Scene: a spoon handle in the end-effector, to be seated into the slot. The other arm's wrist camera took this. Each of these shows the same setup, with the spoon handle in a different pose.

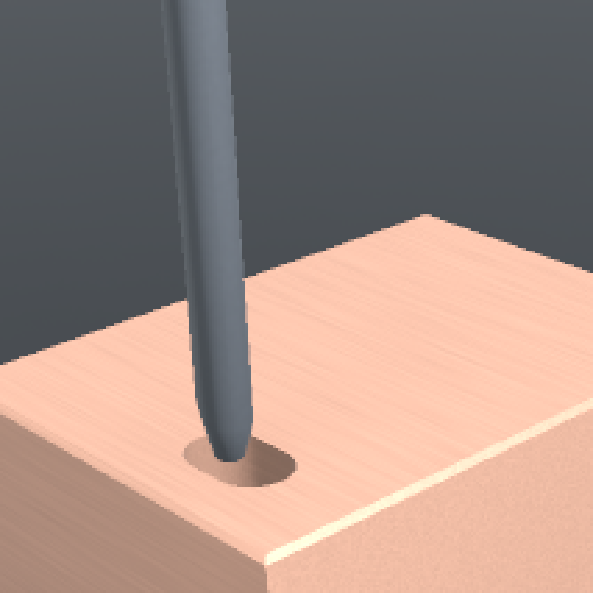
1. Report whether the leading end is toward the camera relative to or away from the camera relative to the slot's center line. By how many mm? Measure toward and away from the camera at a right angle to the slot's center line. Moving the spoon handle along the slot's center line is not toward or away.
1.7 mm away
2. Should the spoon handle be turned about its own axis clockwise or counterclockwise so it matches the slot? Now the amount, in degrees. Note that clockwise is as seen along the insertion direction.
28 degrees counterclockwise
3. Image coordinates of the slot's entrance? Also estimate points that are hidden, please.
(239,459)
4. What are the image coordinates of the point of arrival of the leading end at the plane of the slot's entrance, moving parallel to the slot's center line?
(227,451)

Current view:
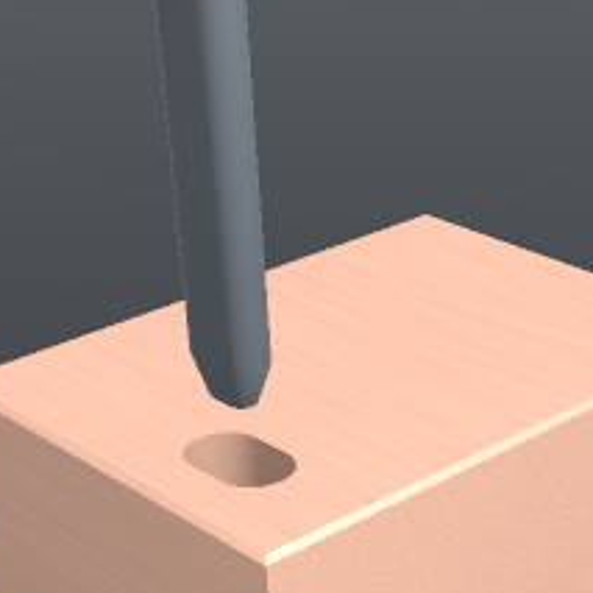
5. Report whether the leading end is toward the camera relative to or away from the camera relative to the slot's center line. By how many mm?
0.0 mm
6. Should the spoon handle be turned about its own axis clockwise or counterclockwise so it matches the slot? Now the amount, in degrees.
0 degrees
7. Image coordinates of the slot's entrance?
(239,459)
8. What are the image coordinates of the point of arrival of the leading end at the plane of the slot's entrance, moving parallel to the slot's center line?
(239,459)

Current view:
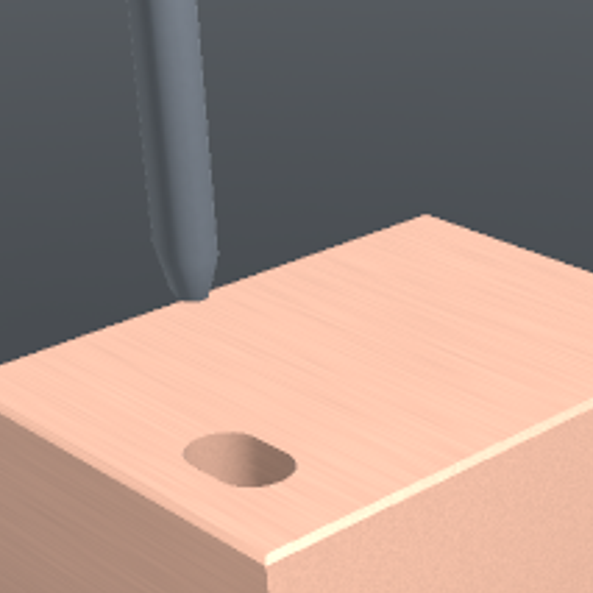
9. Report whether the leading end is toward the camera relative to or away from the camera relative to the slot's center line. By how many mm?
4.0 mm away
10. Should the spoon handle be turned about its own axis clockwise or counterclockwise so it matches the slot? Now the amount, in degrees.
21 degrees counterclockwise
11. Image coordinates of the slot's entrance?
(239,459)
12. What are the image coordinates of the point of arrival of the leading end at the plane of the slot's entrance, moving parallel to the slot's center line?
(203,441)

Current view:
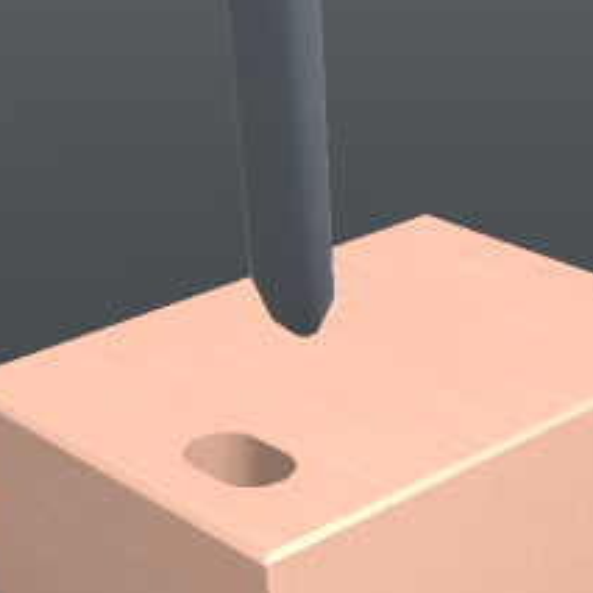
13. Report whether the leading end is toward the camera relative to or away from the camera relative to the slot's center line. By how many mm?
4.4 mm away
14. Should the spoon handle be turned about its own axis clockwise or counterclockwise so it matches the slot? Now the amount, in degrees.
1 degree clockwise
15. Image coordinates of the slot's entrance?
(239,459)
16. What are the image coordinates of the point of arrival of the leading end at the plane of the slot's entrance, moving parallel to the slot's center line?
(301,432)

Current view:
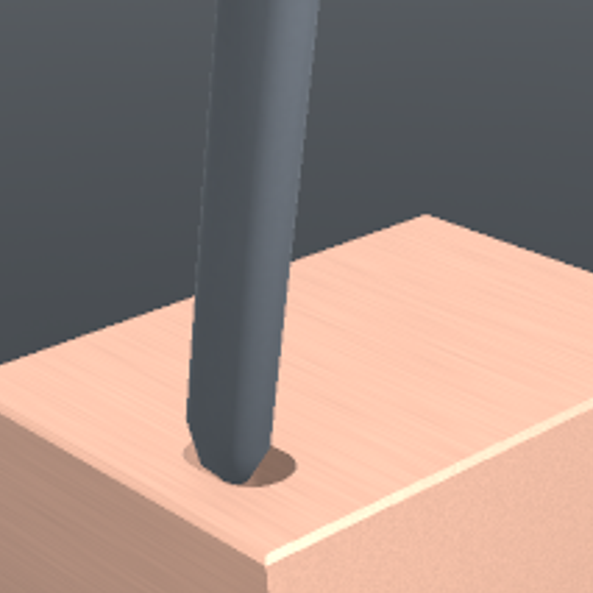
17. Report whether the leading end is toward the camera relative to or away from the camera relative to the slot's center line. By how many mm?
4.3 mm toward
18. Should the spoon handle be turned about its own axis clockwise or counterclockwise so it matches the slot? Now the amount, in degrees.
3 degrees clockwise
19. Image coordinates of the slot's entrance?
(239,459)
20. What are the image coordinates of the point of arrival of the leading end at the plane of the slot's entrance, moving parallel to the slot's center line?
(225,482)

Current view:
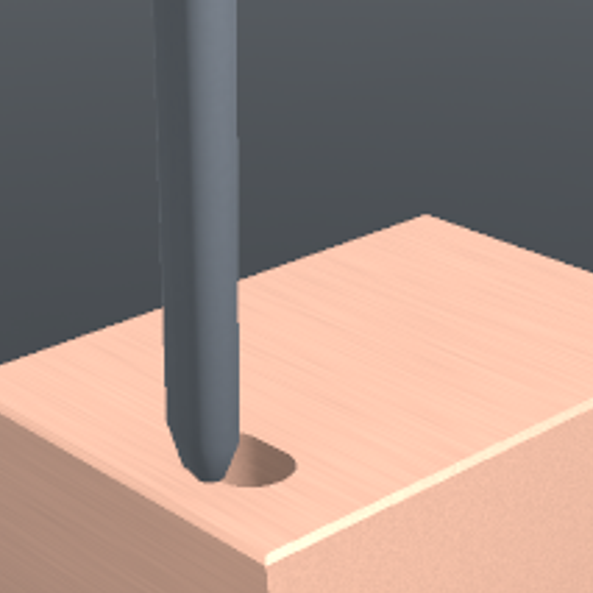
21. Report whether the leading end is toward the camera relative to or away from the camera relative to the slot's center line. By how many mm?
1.9 mm toward
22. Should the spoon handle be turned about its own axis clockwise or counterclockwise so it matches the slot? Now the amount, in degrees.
10 degrees counterclockwise
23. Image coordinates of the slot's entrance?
(239,459)
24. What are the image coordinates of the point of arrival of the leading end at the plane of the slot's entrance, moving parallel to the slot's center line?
(203,472)

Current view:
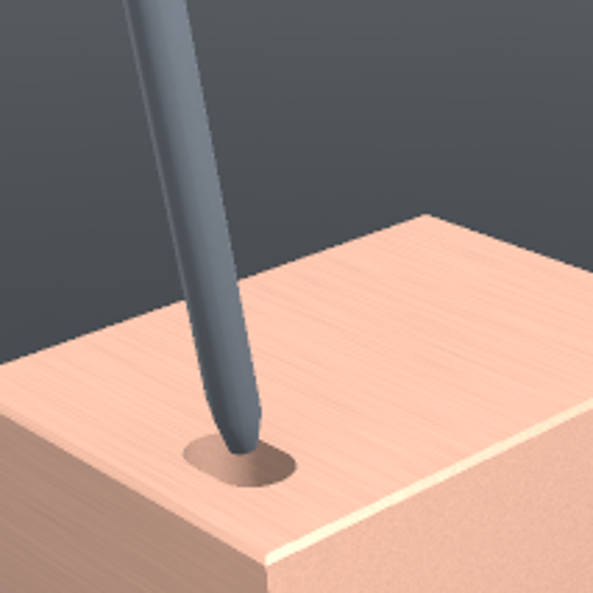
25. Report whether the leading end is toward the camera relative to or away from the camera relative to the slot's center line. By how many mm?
2.6 mm away
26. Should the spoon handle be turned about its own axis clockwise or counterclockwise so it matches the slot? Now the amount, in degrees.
29 degrees counterclockwise
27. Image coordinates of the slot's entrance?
(239,459)
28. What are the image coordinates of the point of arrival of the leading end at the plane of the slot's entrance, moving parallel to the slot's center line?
(241,445)
